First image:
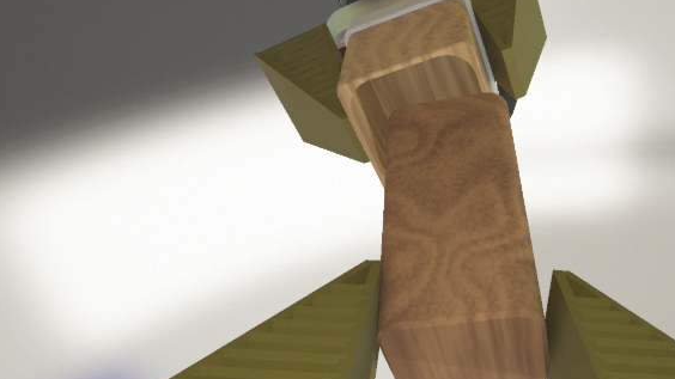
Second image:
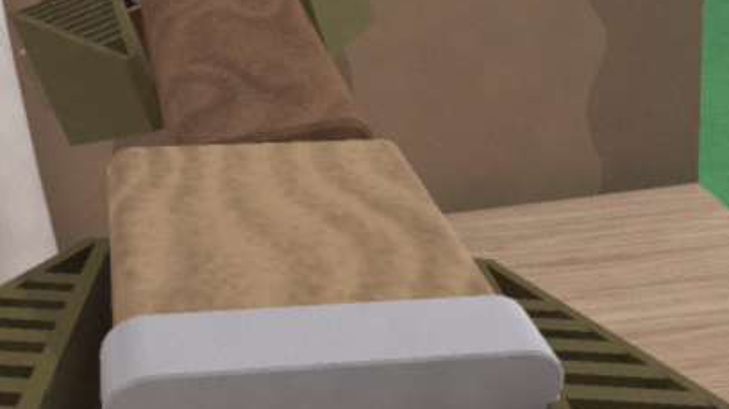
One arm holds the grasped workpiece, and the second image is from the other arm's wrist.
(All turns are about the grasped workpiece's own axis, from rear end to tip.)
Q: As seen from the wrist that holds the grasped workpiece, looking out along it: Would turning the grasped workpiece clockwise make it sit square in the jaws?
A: yes
